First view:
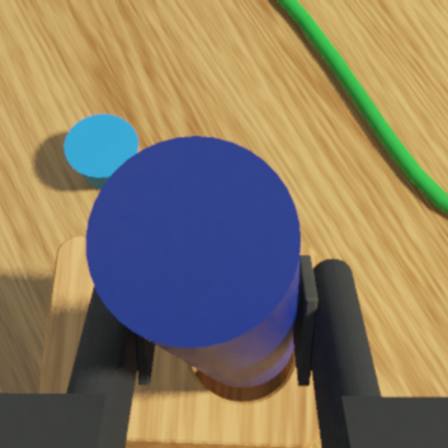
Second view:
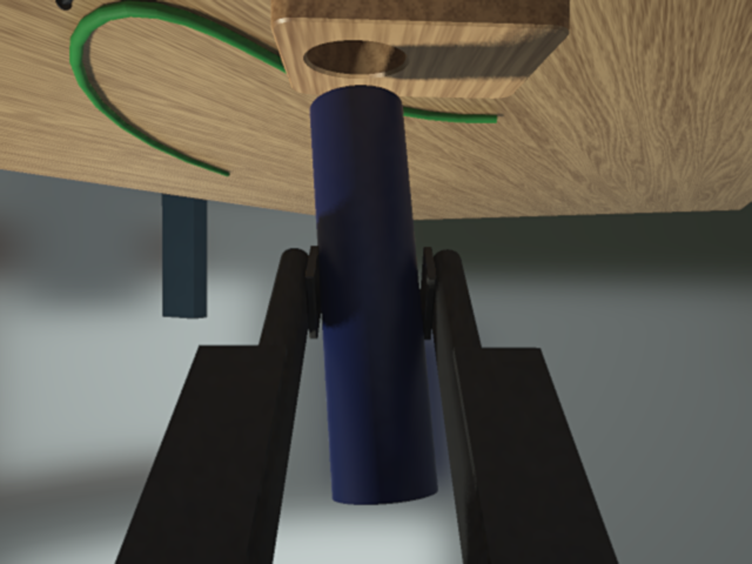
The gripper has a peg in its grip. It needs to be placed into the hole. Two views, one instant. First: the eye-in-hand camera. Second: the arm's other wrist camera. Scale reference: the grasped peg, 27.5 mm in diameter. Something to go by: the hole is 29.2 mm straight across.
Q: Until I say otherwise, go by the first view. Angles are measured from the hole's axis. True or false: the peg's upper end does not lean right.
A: true

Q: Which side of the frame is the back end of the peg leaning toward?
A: Left

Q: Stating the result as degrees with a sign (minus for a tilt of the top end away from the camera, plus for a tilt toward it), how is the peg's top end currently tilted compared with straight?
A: +13.0°

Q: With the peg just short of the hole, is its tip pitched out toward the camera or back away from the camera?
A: Back away from the camera

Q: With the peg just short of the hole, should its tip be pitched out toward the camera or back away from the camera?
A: Out toward the camera
